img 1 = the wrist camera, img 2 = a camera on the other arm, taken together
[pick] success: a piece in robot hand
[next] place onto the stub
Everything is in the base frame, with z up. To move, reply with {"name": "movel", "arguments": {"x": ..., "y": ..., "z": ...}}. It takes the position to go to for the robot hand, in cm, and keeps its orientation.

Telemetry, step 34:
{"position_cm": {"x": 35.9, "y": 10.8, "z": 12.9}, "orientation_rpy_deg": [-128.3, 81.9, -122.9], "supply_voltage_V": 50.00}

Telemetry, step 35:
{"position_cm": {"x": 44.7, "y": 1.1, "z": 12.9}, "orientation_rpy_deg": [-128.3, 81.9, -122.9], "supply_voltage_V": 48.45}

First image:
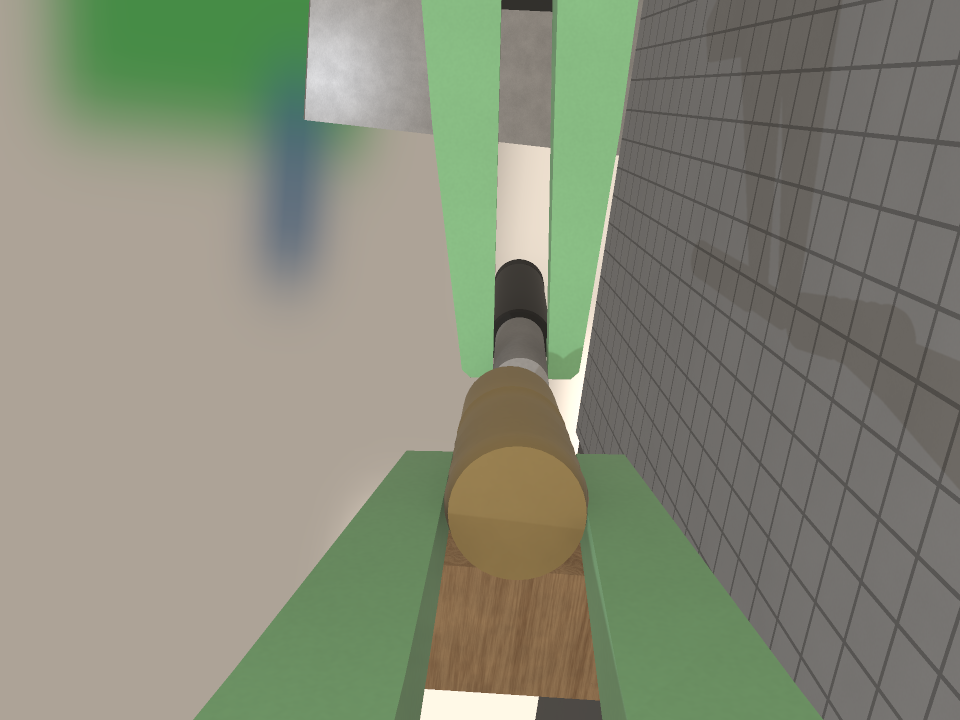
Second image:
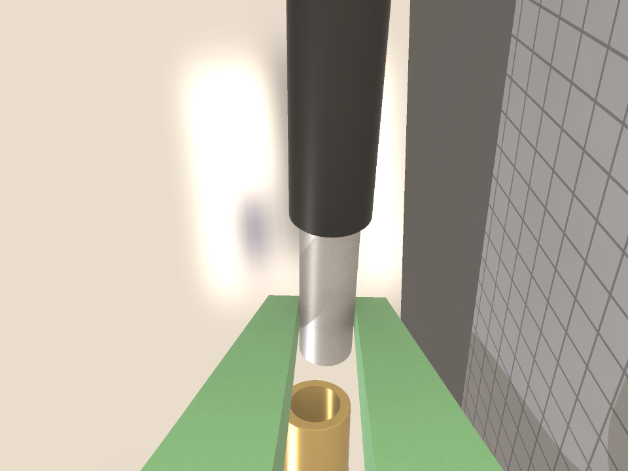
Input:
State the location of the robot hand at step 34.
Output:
{"x": 35.9, "y": 10.8, "z": 12.9}
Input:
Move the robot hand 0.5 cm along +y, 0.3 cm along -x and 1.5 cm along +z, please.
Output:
{"name": "movel", "arguments": {"x": 44.4, "y": 1.6, "z": 14.4}}
